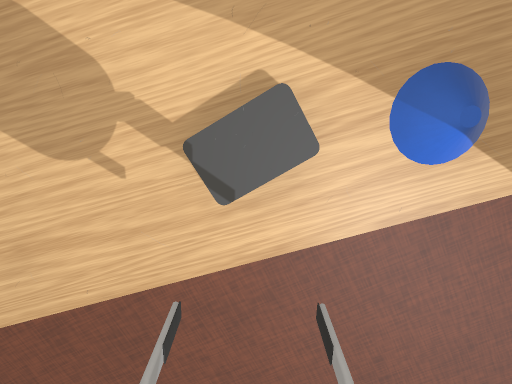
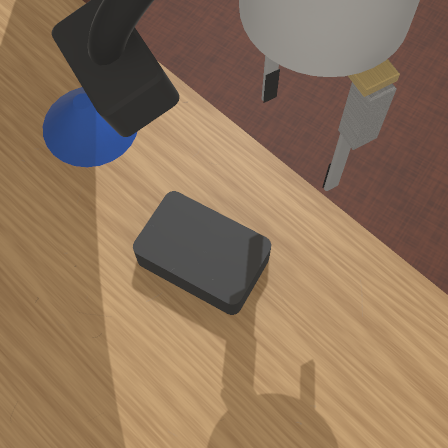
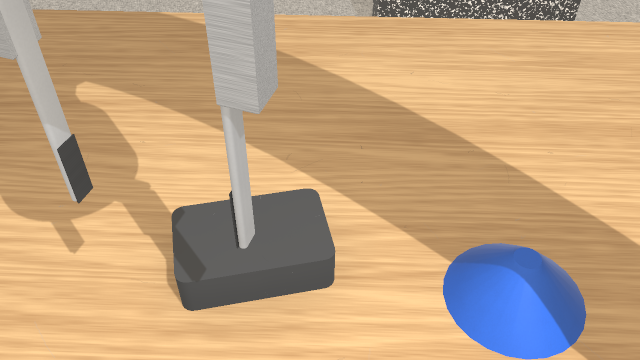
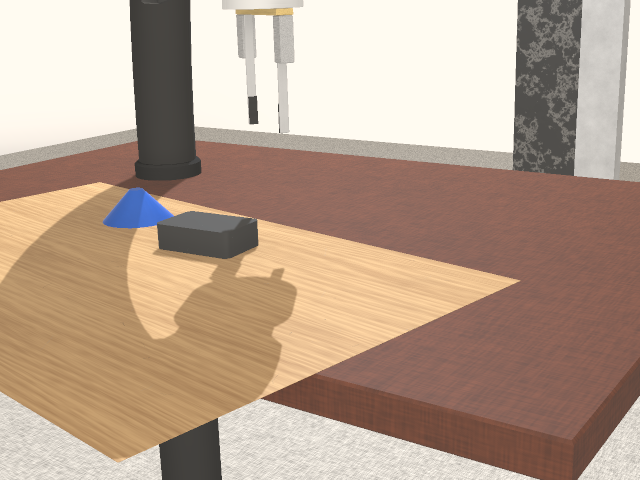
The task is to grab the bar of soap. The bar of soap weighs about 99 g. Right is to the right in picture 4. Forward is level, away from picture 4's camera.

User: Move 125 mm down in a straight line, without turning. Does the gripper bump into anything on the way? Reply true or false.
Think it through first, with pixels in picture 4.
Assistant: Path of the gripper's tip: (268, 128) to (273, 249)
Height above the table: 110 mm to -15 mm
After 110 mm, a finger hits the table at (254, 228).
Answer: true
